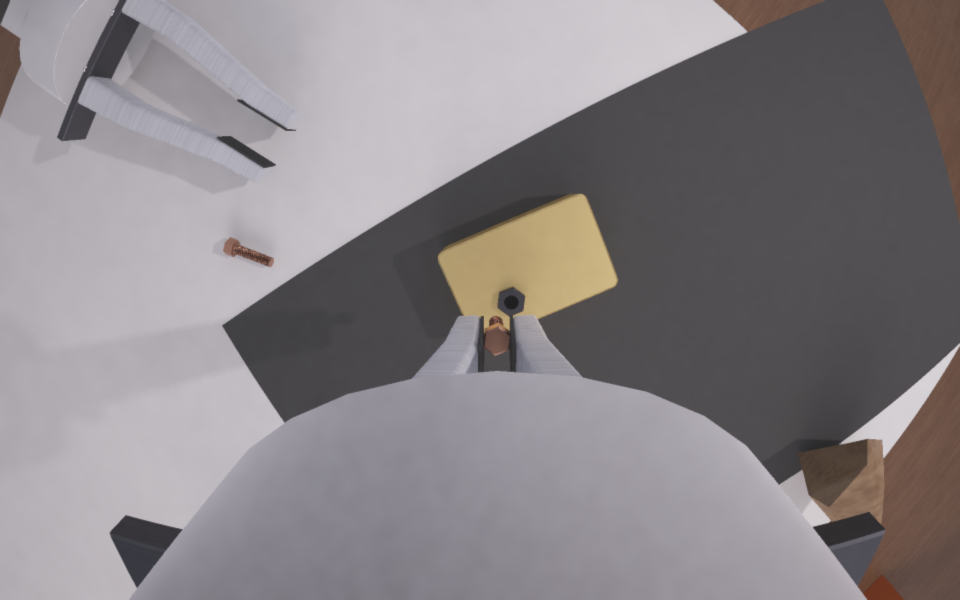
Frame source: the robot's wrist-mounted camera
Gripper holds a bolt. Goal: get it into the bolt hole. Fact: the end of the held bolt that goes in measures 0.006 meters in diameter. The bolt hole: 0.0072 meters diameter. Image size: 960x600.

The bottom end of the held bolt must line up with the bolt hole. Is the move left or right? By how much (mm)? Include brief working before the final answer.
Tip at (496, 322), bolt hole at (511, 302)
Gap along the axis ≈ 37.2 mm
Pushed straight in, it lands at (495, 302)
Its miss has a component of 15.8 px left
Scale that way ≈ 2.07 px/mm
Offset = 15.8 / 2.07 = 7.6 mm
=> 7.6 mm right

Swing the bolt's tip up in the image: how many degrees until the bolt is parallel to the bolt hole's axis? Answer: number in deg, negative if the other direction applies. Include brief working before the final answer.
Tip at (496, 322)
30 mm back along its center line: (497, 340)
If it were straight, that would be at (496, 345)
The difference has a component of 4.4 px up in the image
At about 2.73 px/mm, that's 4.4 / 2.73 = 1.6 mm
Its rear end leans asin(1.6 / 30) = 3° that way, so its tip points down in the image
=> 3

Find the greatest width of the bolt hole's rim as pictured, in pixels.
15

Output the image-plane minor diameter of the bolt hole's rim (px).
14

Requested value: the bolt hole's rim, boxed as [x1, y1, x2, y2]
[504, 295, 518, 309]

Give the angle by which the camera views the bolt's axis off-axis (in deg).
12

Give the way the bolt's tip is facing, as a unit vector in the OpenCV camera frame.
[0.02, -0.17, 0.99]
